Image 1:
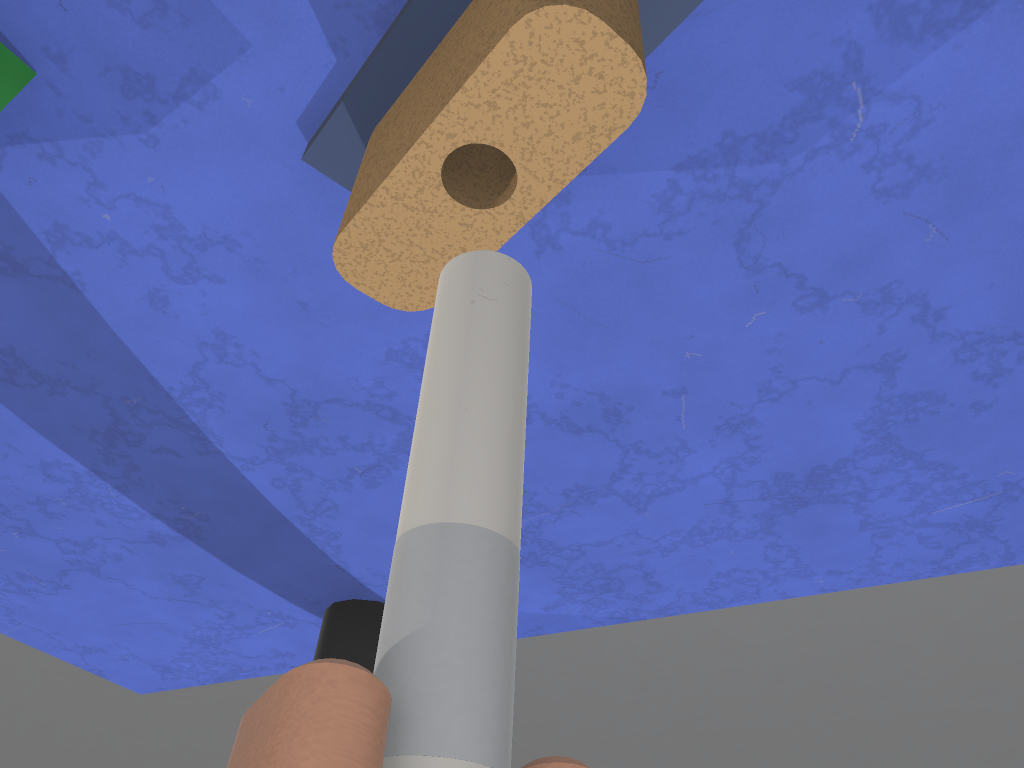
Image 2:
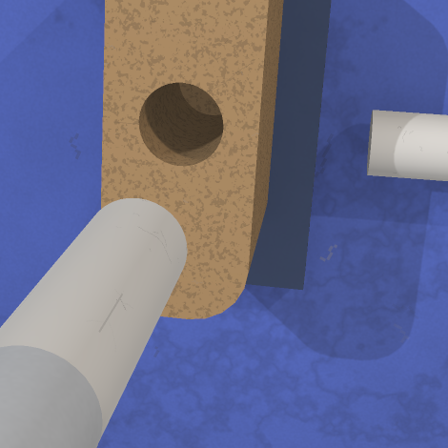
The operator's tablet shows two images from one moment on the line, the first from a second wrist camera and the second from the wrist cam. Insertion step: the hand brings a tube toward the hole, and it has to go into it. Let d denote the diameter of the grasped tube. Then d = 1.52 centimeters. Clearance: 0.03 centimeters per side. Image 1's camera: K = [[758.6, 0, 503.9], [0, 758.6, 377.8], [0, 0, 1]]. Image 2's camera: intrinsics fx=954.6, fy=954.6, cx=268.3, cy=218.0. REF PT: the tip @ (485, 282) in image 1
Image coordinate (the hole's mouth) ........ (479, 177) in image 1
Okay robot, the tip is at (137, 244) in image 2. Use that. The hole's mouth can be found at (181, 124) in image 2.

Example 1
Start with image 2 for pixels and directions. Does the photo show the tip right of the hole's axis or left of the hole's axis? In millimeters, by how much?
0.1 mm right
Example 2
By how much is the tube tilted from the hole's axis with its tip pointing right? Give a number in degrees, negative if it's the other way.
0.8
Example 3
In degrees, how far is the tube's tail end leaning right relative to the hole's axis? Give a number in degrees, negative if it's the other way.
-0.8
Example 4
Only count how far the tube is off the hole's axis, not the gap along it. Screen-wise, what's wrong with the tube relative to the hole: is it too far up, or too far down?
It's too far down on the screen.
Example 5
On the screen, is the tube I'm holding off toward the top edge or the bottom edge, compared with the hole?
bottom
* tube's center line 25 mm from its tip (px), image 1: (473, 400)
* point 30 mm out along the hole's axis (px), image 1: (464, 273)
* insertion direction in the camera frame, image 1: [0.07, -0.75, 0.66]
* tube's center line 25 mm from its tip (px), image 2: (92, 314)
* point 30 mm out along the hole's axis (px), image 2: (148, 168)
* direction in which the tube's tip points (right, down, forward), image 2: [0.10, -0.32, 0.94]
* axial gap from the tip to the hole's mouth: 40.6 mm
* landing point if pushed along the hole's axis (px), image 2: (183, 170)
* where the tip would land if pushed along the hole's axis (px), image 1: (502, 146)
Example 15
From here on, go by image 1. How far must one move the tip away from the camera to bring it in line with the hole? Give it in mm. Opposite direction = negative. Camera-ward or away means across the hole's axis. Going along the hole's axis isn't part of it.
7.9
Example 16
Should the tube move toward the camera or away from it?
away
